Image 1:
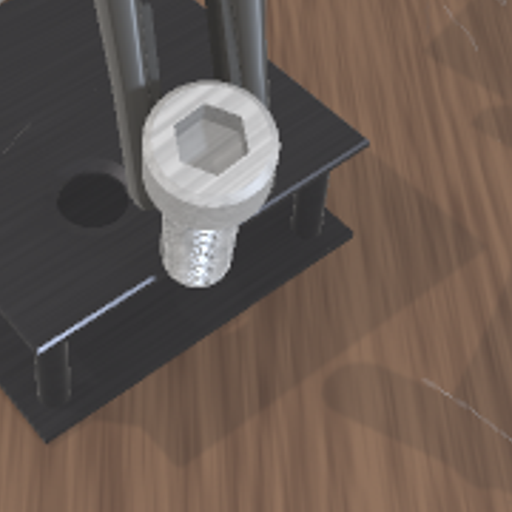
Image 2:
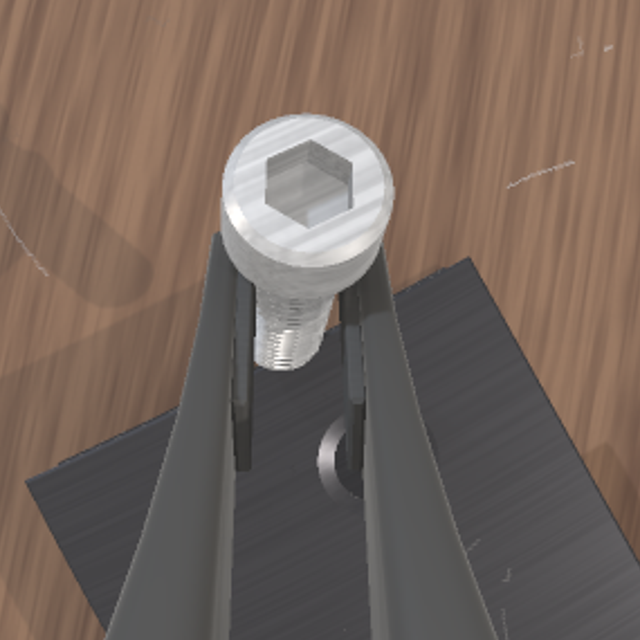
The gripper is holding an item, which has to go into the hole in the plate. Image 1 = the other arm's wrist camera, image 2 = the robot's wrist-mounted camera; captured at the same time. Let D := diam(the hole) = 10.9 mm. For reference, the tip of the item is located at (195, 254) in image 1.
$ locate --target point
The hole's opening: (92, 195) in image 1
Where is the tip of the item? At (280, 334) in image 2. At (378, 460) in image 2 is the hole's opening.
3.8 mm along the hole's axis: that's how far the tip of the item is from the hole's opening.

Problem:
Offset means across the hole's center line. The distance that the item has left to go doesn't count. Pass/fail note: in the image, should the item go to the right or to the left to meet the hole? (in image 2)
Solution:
To the right
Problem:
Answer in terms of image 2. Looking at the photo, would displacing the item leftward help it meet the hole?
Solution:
No
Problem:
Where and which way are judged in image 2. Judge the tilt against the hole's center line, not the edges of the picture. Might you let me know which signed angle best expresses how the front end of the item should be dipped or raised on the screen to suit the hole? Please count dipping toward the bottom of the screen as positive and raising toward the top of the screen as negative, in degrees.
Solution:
-19°
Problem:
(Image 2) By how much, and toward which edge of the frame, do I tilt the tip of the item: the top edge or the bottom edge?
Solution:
19° toward the top edge
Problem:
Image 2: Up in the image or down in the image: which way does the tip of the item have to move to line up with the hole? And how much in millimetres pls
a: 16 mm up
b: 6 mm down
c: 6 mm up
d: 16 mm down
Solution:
d
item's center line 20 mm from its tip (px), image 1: (202, 205)
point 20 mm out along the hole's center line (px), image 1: (89, 103)
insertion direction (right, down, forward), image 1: [0.04, 0.72, 0.69]
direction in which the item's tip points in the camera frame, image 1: [0.06, 0.46, 0.89]
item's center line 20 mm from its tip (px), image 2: (292, 273)
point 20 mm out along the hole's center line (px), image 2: (394, 480)
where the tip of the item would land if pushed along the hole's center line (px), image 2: (280, 334)
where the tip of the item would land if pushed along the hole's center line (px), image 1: (195, 271)
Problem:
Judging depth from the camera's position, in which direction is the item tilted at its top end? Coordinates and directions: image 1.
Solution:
Toward the camera's position
